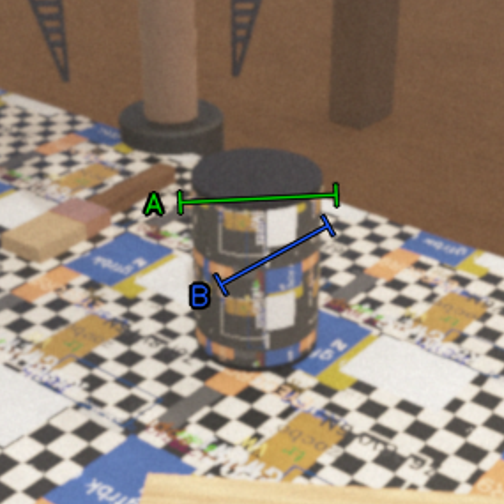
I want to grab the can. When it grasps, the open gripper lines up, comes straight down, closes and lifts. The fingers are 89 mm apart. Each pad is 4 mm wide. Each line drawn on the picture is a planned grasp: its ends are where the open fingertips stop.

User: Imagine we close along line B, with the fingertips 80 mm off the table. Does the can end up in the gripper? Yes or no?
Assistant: No
